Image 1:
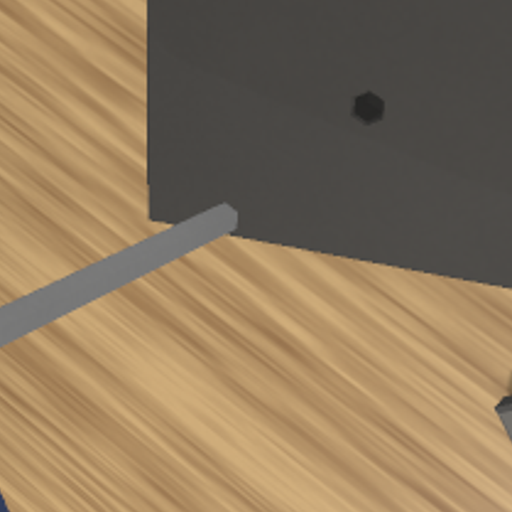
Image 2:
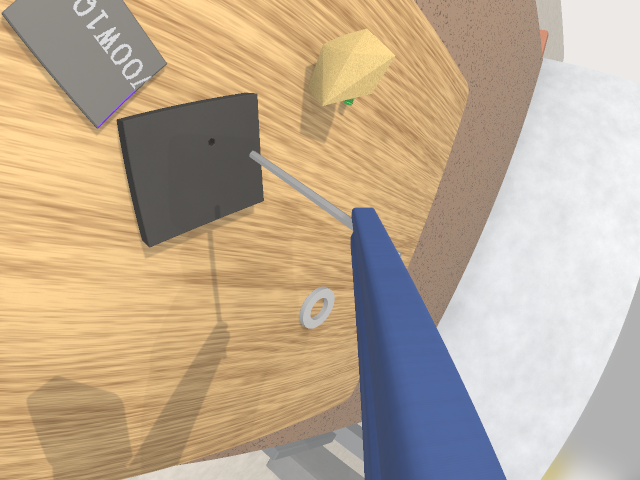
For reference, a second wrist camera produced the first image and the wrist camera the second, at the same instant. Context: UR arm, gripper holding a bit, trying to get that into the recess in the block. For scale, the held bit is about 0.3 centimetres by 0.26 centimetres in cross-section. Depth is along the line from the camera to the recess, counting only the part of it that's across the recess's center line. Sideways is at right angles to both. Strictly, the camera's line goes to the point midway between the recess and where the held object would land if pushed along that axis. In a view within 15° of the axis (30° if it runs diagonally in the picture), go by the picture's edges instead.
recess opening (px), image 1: (367, 107)
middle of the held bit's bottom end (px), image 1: (224, 218)
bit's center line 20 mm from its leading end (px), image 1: (122, 267)
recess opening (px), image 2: (211, 142)
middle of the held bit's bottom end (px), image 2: (252, 154)
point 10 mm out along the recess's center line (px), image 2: (223, 145)
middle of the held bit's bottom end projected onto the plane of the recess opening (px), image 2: (211, 142)
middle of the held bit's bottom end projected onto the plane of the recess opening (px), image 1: (367, 109)

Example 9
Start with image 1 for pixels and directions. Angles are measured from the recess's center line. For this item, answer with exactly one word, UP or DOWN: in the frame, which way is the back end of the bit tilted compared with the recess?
UP

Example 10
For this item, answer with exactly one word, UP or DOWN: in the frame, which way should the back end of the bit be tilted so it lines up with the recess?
DOWN

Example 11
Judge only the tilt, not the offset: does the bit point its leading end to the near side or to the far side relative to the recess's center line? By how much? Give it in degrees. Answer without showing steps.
10 degrees to the far side
